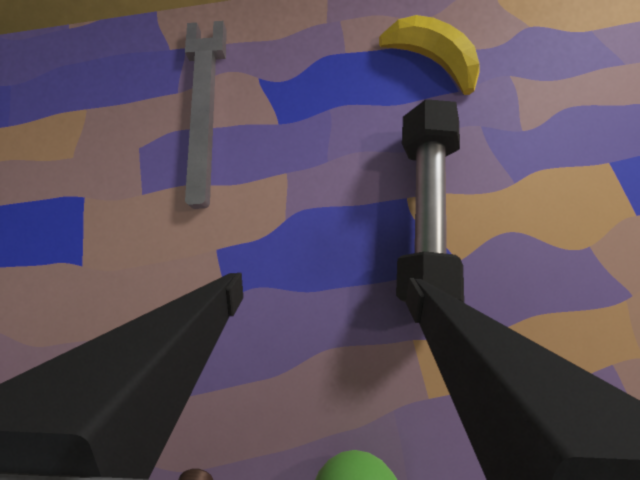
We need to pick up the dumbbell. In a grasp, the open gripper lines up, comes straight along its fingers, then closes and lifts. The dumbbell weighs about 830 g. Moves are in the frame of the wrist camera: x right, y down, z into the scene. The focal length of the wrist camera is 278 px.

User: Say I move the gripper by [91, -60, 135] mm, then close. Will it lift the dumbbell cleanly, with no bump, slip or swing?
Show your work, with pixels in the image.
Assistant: Open fingertips: [384, 194] and [460, 196]
Their height above the table: 8 mm
Way in: clear.
The fingers overlap it by 36 mm from their tips.
Width at the pads: 23 mm
Once gripped, the pads press on it about 5° from head-on.
Weight: about 830 g
Center of mass: [430, 200]
The pads can hold that.
Answer: Yes
